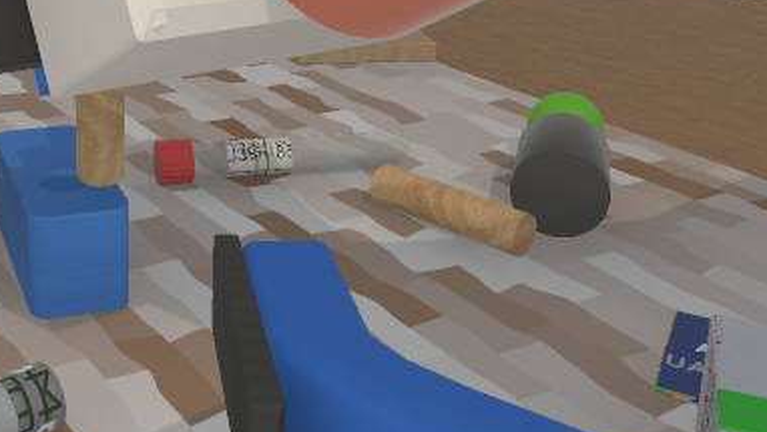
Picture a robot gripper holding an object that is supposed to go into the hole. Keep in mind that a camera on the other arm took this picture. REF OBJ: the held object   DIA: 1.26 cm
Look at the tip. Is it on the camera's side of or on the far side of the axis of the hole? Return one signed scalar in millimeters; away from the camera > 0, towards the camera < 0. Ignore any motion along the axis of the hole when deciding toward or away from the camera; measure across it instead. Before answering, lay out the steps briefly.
Tip at [100, 174], hole at [64, 179]
Gap along the axis ≈ 2.2 mm
Pushed straight in, it lands at [100, 182]
Its miss has a component of 3.1 px towards the camera
Scale that way ≈ 1.46 px/mm
Offset = 3.1 / 1.46 = 2.1 mm
=> -2.1
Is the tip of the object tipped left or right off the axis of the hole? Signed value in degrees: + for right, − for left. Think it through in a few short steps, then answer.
Tip at [100, 174]
20 mm back along its center line: [100, 106]
If it were straight, that would be at [99, 102]
The difference has a component of 0.2 px right
At about 3.85 px/mm, that's 0.2 / 3.85 = 0.1 mm
Its top leans asin(0.1 / 20) = 0° that way
=> 0
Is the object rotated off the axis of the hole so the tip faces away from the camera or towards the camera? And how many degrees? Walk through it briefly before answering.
Tip at [100, 174]
20 mm back along its center line: [100, 106]
If it were straight, that would be at [99, 102]
The difference has a component of 3.1 px towards the camera
At about 1.23 px/mm, that's 3.1 / 1.23 = 2.5 mm
Its top leans asin(2.5 / 20) = 7° that way, so its tip points away from the camera
=> away, 7°
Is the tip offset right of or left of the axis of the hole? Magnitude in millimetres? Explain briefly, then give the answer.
Tip at [100, 174], hole at [64, 179]
Gap along the axis ≈ 2.2 mm
Pushed straight in, it lands at [100, 182]
Its miss has a component of 36.0 px right
Scale that way ≈ 3.76 px/mm
Offset = 36.0 / 3.76 = 9.6 mm
=> right, 9.6 mm
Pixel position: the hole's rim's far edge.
[64, 170]
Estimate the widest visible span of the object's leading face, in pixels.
47 px
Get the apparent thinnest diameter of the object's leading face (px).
24 px
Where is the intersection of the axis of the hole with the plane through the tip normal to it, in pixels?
[64, 172]
